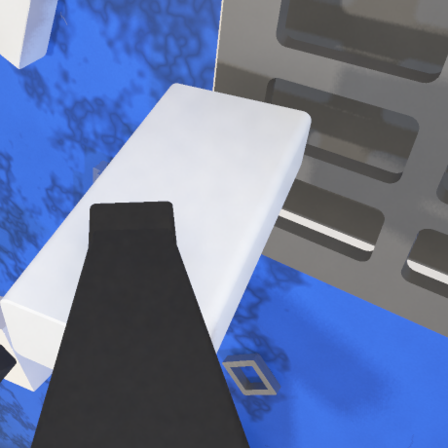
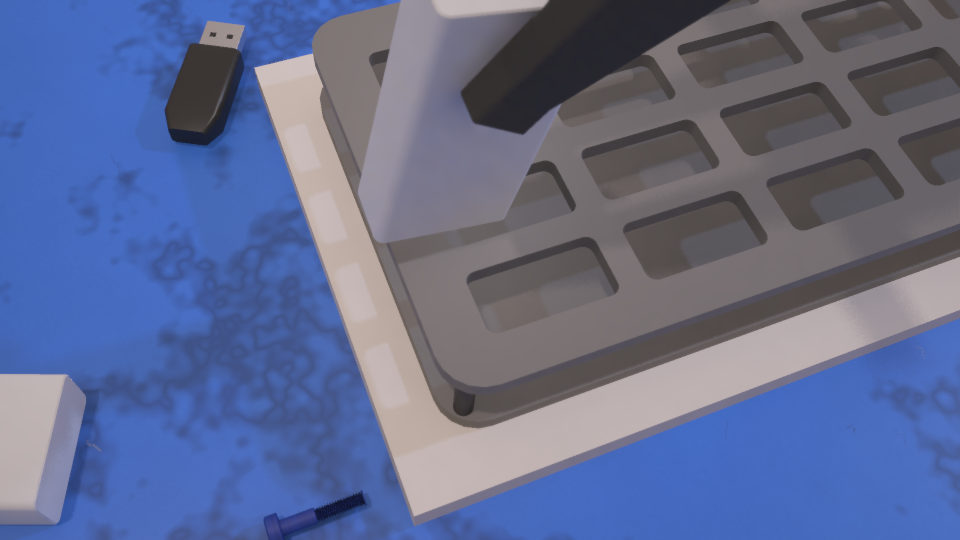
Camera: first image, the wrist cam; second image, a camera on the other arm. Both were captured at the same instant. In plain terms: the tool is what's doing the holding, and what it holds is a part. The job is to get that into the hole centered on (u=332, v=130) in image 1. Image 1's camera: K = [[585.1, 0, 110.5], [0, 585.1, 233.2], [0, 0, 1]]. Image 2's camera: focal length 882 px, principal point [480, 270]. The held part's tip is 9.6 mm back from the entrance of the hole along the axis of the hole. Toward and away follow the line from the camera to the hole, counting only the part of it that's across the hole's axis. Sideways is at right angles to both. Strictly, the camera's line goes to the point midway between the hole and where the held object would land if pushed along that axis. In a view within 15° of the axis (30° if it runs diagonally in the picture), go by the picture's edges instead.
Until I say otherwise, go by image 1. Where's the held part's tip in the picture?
[235, 125]
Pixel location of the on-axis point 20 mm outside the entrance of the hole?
[293, 173]
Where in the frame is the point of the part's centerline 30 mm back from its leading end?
[184, 208]
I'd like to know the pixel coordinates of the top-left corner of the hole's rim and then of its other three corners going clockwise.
[268, 75], [423, 119], [397, 186], [258, 138]
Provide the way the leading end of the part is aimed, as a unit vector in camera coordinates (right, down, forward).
[0.46, -0.65, 0.61]
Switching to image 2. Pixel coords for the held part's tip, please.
[432, 203]
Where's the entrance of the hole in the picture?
[503, 202]
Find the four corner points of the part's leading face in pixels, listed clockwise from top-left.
[355, 187], [484, 165], [508, 219], [376, 245]
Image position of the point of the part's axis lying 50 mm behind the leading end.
[487, 52]
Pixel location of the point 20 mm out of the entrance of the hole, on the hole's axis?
[510, 152]
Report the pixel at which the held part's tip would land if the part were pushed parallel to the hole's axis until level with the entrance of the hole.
[432, 226]
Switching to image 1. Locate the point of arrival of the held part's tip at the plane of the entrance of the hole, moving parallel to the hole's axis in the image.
[254, 108]
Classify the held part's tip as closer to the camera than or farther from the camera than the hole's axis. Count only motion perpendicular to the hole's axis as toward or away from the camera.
Farther
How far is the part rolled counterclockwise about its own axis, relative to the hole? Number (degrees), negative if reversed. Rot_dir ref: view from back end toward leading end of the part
-1
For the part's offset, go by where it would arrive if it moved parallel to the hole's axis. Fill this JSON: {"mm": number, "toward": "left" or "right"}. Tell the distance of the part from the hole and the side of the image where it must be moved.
{"mm": 16.0, "toward": "right"}
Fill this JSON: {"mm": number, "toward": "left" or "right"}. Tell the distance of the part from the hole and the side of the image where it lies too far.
{"mm": 16.0, "toward": "left"}
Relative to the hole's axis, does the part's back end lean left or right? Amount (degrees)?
Right, 11°
